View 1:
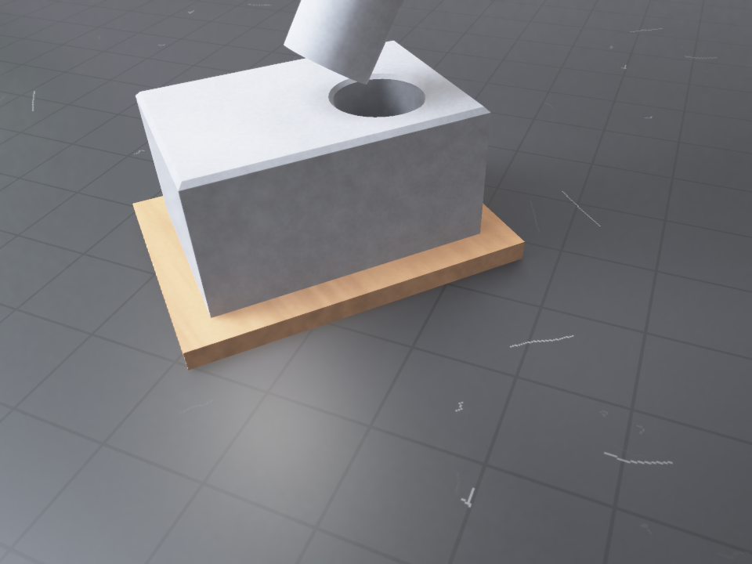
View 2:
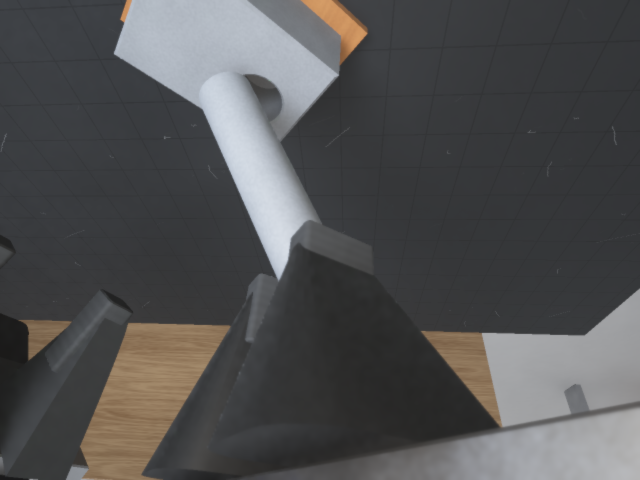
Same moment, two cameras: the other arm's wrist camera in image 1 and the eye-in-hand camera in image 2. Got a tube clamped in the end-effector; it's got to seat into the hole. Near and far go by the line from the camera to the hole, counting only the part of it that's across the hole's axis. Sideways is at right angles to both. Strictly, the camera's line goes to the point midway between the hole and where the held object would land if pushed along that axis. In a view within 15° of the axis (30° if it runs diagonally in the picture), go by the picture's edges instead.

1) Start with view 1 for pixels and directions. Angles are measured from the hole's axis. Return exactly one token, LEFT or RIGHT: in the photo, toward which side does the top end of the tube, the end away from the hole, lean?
RIGHT
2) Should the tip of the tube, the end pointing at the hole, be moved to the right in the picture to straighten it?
Yes
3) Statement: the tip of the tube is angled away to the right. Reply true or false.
false
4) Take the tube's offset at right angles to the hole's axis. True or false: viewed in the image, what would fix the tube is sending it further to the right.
True
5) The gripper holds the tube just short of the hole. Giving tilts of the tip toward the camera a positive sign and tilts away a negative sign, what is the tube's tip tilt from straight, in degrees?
+19°
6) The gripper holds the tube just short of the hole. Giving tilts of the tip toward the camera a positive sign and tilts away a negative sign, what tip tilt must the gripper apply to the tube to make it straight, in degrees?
-19°
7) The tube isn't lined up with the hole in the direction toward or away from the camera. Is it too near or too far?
Too near
